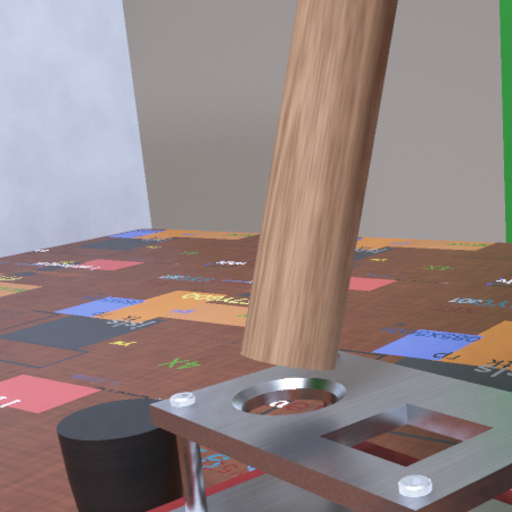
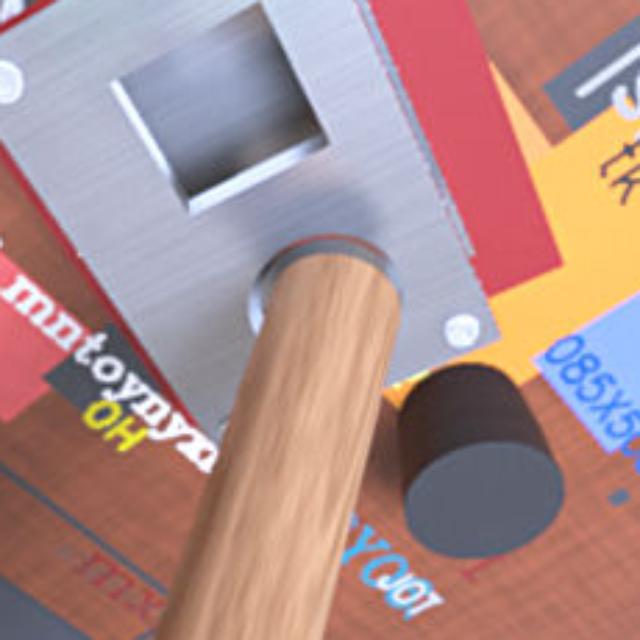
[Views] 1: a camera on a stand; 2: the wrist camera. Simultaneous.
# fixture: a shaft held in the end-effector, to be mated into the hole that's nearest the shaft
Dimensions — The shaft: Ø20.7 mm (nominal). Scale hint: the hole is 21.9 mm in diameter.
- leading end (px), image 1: (288, 360)
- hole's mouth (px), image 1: (289, 395)
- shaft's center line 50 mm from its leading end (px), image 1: (326, 130)
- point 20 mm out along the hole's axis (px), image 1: (281, 309)
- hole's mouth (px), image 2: (325, 303)
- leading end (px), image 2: (335, 308)
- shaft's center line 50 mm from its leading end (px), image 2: (265, 545)
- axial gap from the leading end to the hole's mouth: 9.7 mm
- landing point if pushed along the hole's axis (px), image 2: (329, 274)
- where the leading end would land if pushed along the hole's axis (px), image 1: (292, 402)
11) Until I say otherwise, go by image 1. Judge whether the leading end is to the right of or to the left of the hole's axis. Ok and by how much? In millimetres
right, 0.5 mm
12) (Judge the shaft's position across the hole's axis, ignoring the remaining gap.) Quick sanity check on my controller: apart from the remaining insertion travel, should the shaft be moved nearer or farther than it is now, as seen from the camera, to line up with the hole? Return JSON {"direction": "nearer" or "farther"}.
{"direction": "farther"}
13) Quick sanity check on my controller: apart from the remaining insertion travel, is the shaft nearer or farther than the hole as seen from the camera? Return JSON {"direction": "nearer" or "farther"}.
{"direction": "nearer"}
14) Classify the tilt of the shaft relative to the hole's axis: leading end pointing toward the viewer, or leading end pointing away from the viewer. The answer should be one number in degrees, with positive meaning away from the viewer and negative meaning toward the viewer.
-9
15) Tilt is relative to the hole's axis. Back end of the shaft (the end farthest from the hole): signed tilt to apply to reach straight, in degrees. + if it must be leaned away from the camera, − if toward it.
-9°
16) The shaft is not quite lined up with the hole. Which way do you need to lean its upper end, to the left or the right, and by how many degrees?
To the left, 15°
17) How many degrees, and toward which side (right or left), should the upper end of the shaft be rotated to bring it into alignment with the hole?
15° to the left
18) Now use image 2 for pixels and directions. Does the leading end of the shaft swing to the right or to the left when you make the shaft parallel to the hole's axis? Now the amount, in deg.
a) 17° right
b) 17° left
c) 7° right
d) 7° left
b
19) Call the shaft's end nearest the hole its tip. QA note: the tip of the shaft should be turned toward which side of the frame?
Left
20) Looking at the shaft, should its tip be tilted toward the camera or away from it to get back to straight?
away
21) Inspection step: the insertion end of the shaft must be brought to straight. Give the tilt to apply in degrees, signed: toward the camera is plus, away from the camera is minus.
-3°
